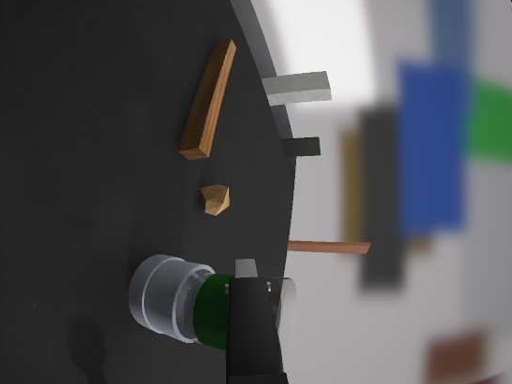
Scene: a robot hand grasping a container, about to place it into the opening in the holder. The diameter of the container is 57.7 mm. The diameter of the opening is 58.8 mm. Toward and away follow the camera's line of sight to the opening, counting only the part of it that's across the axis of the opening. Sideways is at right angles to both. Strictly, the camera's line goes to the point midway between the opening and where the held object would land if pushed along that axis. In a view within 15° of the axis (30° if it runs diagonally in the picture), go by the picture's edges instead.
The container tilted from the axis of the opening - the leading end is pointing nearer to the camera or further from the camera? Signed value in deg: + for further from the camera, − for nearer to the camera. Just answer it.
3
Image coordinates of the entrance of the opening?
(199, 304)
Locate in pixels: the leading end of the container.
(204, 308)
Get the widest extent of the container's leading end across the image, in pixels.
65 px
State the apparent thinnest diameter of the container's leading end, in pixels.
38 px
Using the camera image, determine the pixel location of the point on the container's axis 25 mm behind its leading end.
(233, 313)
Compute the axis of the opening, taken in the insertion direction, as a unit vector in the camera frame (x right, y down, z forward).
[-0.92, -0.01, 0.40]
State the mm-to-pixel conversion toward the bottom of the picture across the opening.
1.2
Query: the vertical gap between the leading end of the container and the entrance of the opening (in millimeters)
4.9 mm
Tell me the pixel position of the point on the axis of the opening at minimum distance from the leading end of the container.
(204, 306)
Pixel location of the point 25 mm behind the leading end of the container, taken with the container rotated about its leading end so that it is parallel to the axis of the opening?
(233, 315)
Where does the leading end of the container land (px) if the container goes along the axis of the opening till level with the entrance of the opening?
(199, 306)
